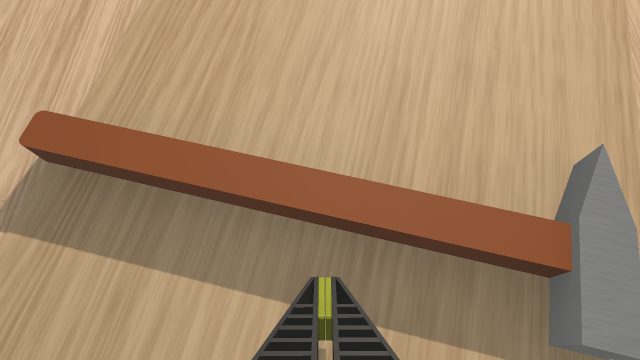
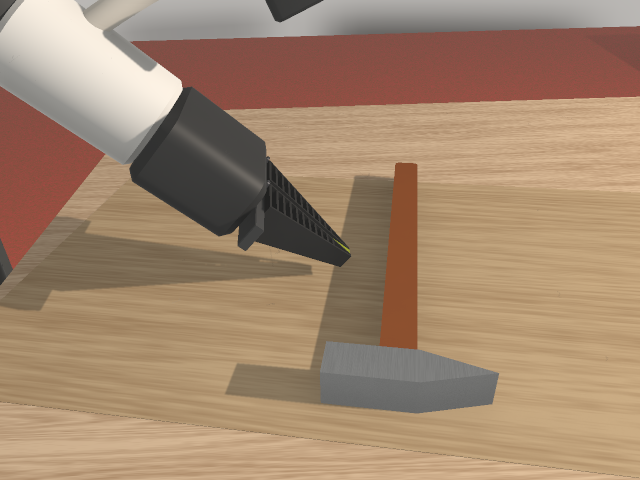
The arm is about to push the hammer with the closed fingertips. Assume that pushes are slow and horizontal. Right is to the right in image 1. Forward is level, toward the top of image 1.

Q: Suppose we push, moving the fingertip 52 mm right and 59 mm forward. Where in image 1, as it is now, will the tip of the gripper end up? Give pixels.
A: (440, 151)

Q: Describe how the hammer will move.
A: It slides, and turns clockwise by about 35° (seen from above).
